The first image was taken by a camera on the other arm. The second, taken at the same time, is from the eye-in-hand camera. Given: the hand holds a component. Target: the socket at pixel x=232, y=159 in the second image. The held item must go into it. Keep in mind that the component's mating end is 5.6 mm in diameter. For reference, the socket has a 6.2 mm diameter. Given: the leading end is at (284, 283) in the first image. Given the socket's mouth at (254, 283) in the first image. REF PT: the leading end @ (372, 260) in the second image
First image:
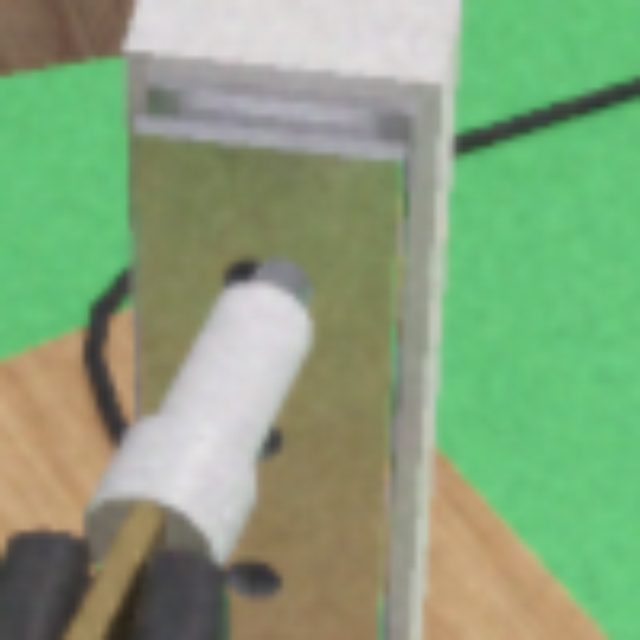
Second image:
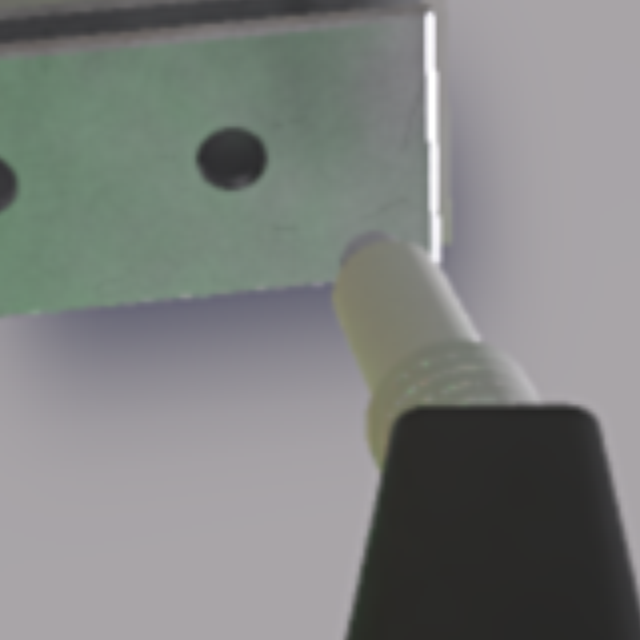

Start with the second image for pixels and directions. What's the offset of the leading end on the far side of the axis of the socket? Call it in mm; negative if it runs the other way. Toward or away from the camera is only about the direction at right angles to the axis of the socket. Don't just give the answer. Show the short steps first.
The second image: leading end at (372, 260), socket at (232, 159)
The first image: leading end at (284, 283), socket at (254, 283)
Let g be the gap along the axis, d the offset away from the second image's camera, and s the offset to the right in the second image
s ≈ 10.3 mm
In the second image it looks 9.6 mm out along the axis: 0.5 g + 0.86 d - 0.05 s = 9.6
In the first image it looks -0.7 mm out along the axis: 0.69 g - 0.18 d - 0.7 s = -0.7
Solving: g = 10.9 mm, d = 5.4 mm
Answer: 5.4
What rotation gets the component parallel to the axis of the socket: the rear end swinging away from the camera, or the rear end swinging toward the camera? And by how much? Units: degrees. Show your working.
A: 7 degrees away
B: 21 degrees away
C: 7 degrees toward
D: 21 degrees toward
If it were straight, the component would be seen about 34° from end-on
It's seen about 27° from end-on
Its rear end leans 34 - 27 = 7° toward the camera, so its leading end points away from the camera
Answer: A
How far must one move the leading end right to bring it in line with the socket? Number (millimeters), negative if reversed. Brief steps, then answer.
Leading end at (372, 260), socket at (232, 159)
Gap along the axis ≈ 11.0 mm
Pushed straight in, it lands at (357, 192)
Its miss has a component of 117.6 px right
Scale that way ≈ 11.41 px/mm
Offset = 117.6 / 11.41 = 10.3 mm
Answer: -10.3
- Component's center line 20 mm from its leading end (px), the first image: (216, 416)
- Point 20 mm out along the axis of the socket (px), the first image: (219, 428)
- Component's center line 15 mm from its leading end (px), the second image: (411, 338)
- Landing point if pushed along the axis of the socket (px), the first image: (302, 205)
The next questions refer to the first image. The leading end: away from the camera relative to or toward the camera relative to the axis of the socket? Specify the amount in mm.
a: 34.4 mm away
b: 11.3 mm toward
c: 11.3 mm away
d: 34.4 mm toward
b
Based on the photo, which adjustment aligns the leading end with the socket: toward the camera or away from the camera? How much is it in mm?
Away, 11.3 mm
